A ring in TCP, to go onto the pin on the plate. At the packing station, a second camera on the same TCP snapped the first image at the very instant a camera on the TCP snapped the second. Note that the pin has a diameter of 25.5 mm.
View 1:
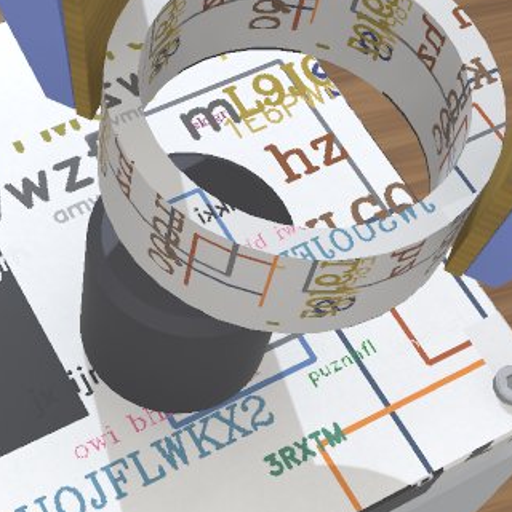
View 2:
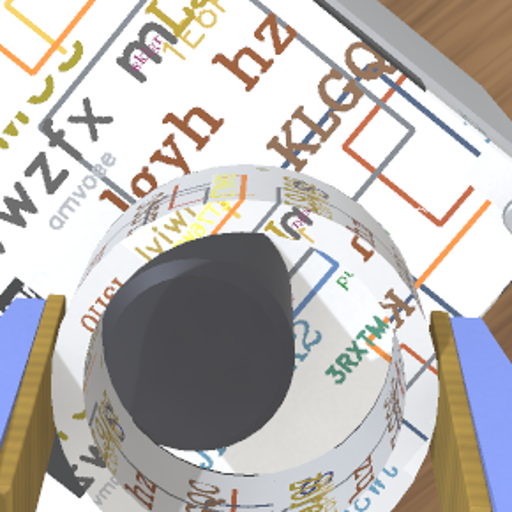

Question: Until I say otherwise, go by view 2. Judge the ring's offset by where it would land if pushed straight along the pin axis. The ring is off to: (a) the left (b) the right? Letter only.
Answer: b

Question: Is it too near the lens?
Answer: Yes

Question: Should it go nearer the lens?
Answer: No

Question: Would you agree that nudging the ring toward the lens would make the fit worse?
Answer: Yes
